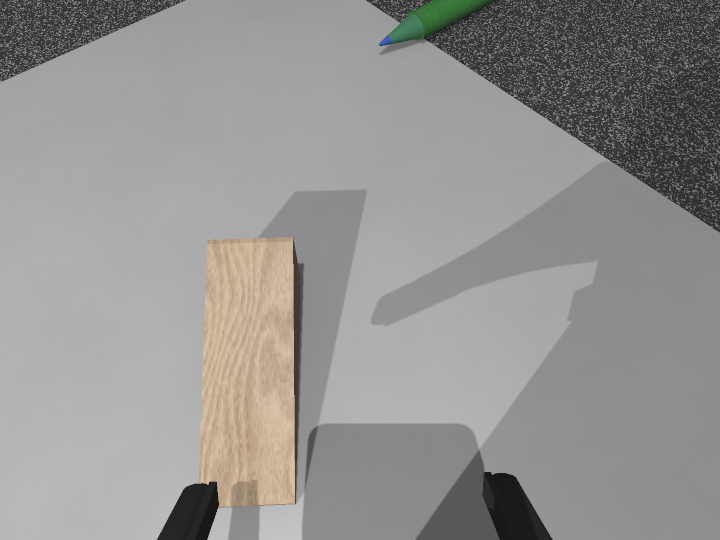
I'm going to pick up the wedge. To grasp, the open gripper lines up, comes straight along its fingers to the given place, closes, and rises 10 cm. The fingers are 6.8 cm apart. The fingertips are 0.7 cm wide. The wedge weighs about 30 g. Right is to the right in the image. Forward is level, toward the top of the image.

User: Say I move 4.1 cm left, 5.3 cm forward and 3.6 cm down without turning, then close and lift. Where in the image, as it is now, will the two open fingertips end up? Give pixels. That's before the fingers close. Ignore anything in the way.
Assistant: [151, 349] and [335, 345]

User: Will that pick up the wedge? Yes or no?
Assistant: Yes
